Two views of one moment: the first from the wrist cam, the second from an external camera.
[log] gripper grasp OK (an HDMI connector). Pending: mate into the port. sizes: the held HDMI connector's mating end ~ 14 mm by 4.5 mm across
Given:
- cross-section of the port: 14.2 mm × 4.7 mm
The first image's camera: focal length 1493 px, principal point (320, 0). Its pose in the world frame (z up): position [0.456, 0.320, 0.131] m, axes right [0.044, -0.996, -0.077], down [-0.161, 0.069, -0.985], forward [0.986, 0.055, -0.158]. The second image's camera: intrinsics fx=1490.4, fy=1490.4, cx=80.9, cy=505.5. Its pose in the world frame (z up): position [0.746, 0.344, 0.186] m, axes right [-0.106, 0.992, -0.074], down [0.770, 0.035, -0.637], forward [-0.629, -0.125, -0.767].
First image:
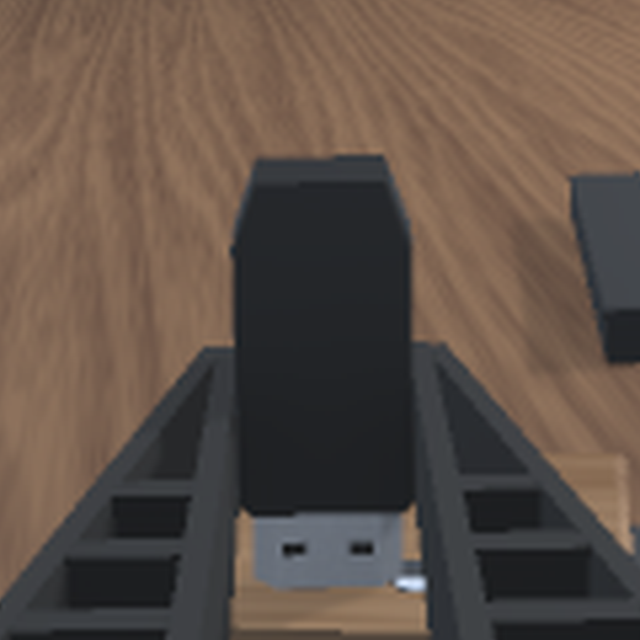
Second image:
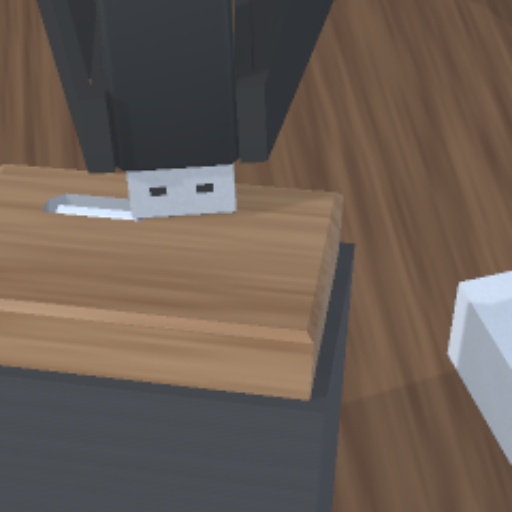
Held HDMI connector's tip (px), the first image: (328, 575)
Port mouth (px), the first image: (456, 577)
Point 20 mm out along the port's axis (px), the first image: (441, 383)
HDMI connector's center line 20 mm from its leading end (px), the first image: (324, 381)
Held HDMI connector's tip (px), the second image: (184, 206)
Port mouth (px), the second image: (96, 206)
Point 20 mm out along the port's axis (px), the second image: (89, 75)
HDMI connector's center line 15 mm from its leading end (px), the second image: (175, 109)
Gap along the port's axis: 0.6 mm
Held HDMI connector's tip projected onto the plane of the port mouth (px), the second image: (184, 210)
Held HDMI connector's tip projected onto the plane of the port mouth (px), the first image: (328, 580)

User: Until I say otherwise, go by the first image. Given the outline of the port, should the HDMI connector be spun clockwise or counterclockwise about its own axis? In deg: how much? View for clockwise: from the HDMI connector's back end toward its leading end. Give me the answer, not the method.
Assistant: 9.6 degrees clockwise

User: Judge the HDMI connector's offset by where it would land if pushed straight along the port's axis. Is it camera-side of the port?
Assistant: No.

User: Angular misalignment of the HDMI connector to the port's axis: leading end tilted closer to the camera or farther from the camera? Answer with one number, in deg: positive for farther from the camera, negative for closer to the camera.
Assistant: -0.4

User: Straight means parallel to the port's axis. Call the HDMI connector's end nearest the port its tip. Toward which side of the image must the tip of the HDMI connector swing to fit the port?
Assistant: Right

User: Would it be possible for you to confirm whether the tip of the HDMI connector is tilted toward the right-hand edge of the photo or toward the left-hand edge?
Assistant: It is tilted toward the left-hand edge.
